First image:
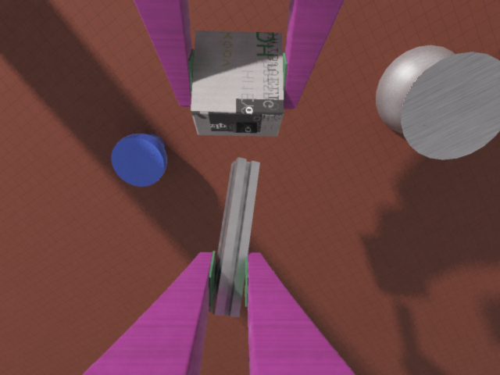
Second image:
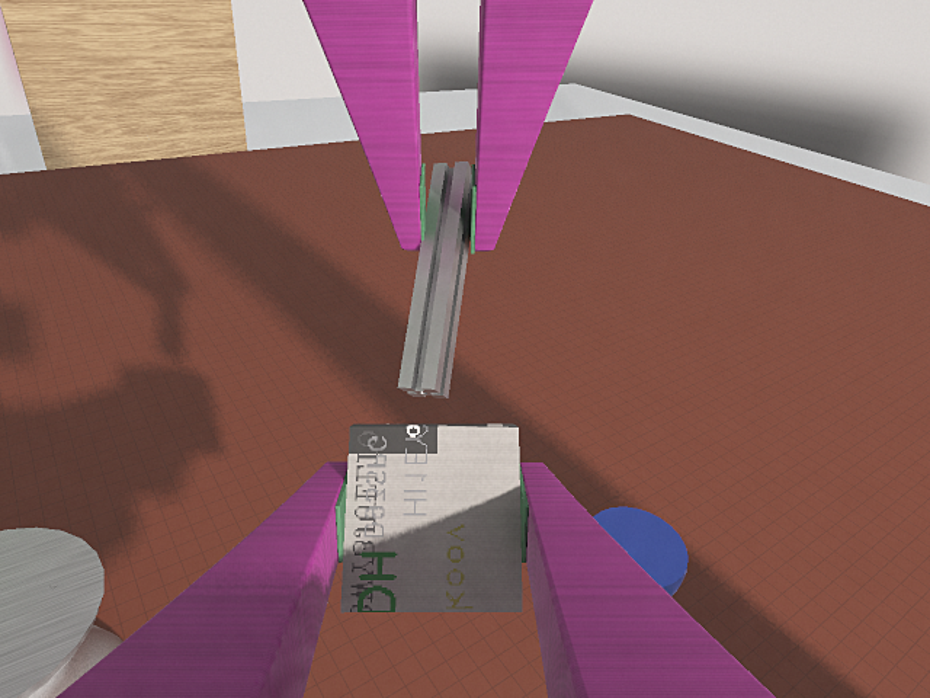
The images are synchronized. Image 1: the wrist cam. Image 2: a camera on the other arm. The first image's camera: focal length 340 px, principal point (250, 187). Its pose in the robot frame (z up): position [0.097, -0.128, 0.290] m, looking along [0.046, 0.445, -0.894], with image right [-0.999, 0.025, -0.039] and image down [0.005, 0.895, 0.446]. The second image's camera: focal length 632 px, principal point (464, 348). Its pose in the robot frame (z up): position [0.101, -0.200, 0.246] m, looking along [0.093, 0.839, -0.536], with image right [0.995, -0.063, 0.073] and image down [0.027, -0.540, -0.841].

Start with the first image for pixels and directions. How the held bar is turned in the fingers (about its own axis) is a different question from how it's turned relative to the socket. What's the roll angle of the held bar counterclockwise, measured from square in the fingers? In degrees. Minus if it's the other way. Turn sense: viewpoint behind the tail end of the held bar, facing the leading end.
-19

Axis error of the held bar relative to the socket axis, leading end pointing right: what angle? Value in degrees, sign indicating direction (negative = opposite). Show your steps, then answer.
Leading end at (245, 162)
50 mm back along its center line: (228, 277)
If it were straight, that would be at (244, 278)
The difference has a component of 15.5 px left
At about 2.45 px/mm, that's 15.5 / 2.45 = 6.3 mm
Its tail end leans asin(6.3 / 50) = 7° that way, so its leading end points right
So: +7

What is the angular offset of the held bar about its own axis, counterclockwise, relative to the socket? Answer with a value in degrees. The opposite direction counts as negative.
-19

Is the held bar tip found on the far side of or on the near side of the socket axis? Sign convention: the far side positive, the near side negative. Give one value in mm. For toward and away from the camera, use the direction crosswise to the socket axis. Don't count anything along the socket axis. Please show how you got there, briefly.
The first image: leading end at (245, 162), socket at (245, 127)
The second image: leading end at (423, 393), socket at (421, 431)
Let g be the gap along the axis, d the offset away from the first image's camera, and s the offset to the right in the first image
s ≈ 0.2 mm
In the first image it looks 15.5 mm out along the axis: 0.9 g + 0.43 d = 15.5
In the second image it looks 9.7 mm out along the axis: 0.99 g - 0.14 d = 9.7
Solving: g = 11.5 mm, d = 12.0 mm
So: +12.0

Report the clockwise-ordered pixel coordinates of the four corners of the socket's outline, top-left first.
(232, 122), (258, 122), (257, 133), (233, 132)

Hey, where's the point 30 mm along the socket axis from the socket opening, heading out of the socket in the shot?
(244, 196)

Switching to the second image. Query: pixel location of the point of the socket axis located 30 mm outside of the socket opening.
(424, 309)

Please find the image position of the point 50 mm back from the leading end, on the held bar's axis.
(449, 217)

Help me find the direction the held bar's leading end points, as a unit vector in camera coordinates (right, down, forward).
[-0.13, 0.95, -0.27]

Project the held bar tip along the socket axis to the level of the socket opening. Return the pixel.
(422, 438)

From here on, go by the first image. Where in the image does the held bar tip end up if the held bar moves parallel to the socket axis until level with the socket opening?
(245, 139)

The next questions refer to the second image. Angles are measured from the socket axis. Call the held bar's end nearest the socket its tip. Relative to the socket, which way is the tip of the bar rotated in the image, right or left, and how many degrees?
Left, 7 degrees

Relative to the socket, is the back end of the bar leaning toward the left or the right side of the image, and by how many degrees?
Toward the right side, 7 degrees
